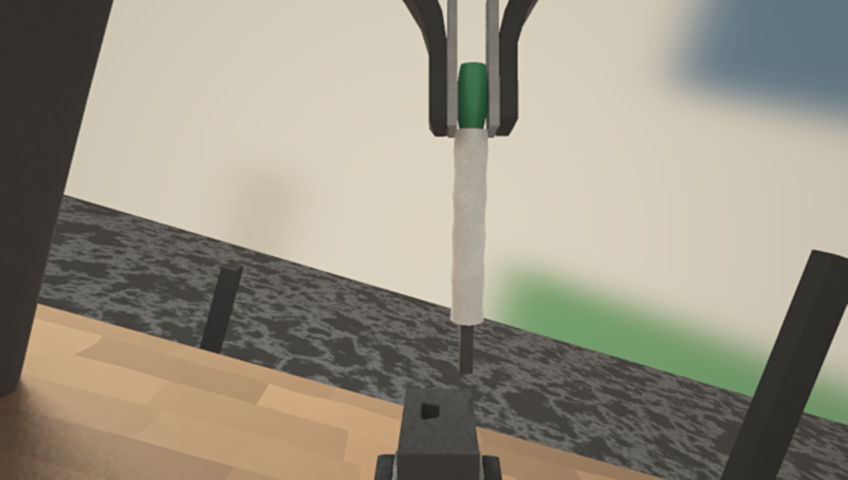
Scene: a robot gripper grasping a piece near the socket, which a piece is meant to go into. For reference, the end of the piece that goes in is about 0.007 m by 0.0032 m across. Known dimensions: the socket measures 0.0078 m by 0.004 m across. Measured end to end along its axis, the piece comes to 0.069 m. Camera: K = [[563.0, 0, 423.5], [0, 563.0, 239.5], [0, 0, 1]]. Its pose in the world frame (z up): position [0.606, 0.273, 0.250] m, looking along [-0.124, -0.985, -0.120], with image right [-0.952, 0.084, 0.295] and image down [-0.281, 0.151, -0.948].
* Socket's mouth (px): (430, 410)
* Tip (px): (465, 369)
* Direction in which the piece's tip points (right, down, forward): [-0.01, 0.99, 0.15]
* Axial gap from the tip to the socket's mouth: 6 mm
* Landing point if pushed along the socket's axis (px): (465, 395)
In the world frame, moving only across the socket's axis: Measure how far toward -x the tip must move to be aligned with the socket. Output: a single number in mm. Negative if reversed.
-9
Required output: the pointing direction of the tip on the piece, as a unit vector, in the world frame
[-0.29, 0.00, -0.96]
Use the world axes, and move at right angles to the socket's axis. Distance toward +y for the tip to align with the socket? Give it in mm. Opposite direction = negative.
+7
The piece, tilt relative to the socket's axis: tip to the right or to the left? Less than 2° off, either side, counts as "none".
none
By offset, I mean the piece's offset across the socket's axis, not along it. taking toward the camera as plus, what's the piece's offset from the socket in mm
-8 mm
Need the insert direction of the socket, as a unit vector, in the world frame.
[-0.30, 0.00, -0.95]
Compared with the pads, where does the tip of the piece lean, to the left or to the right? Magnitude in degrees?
Left, 1°
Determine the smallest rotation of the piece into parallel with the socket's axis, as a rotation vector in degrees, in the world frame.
[0, 1, 0]
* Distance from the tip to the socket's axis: 11 mm
